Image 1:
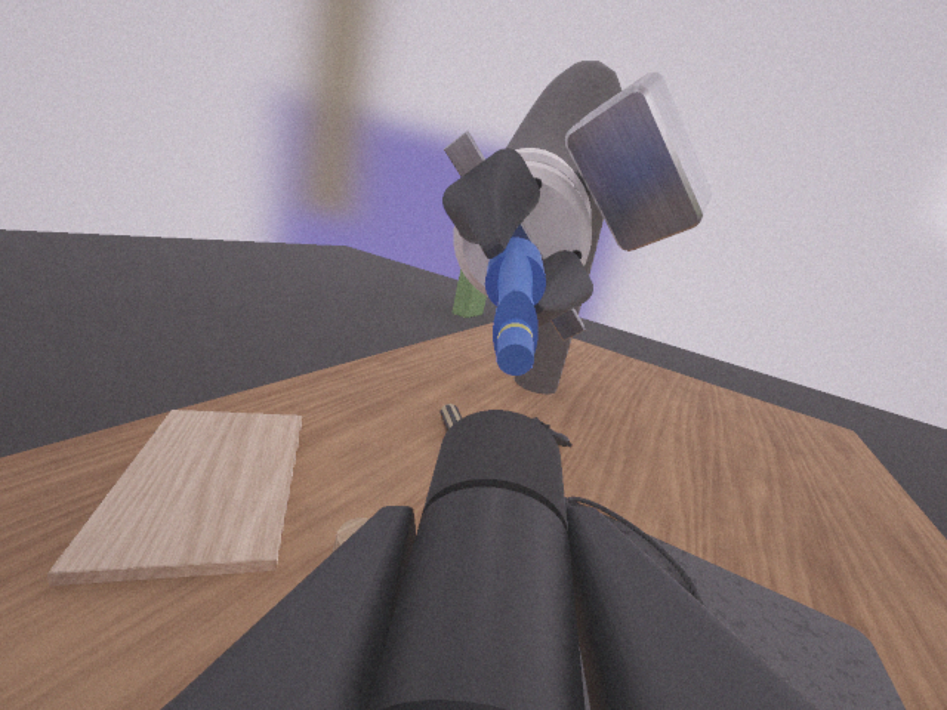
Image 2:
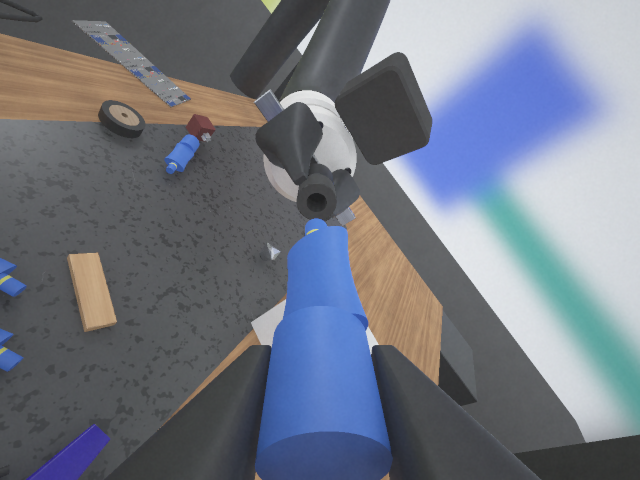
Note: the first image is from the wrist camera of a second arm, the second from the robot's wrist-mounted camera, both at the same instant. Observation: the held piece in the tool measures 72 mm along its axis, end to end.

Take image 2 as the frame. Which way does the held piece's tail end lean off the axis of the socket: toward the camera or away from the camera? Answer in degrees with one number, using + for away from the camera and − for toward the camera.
1
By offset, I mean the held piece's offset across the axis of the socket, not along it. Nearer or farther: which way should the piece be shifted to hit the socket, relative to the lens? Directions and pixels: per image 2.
Farther
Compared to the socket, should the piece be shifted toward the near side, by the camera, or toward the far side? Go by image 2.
Toward the far side, 2 mm.
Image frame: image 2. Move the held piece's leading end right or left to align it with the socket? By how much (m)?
0.000 m
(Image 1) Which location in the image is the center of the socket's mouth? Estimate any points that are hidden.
(499, 457)
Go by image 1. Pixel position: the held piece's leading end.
(515, 360)
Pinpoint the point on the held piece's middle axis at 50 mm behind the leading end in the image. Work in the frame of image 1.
(515, 284)
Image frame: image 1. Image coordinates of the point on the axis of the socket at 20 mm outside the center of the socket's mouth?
(505, 387)
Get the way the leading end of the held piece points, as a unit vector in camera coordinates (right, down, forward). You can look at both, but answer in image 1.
[-0.09, 0.47, -0.88]
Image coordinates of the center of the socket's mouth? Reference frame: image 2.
(316, 202)
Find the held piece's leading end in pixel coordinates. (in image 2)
(316, 228)
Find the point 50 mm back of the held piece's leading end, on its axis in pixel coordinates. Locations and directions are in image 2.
(320, 340)
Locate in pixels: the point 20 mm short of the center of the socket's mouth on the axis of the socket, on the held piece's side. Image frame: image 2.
(316, 221)
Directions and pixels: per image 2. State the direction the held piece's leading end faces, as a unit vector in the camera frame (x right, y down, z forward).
[-0.03, -0.50, 0.86]
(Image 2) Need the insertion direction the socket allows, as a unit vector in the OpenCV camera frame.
[-0.01, -0.48, 0.88]
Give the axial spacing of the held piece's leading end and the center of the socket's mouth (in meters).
0.029 m
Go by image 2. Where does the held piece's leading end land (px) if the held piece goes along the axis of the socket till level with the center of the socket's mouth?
(316, 199)
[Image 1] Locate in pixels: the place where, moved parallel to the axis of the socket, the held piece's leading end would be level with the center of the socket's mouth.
(509, 453)
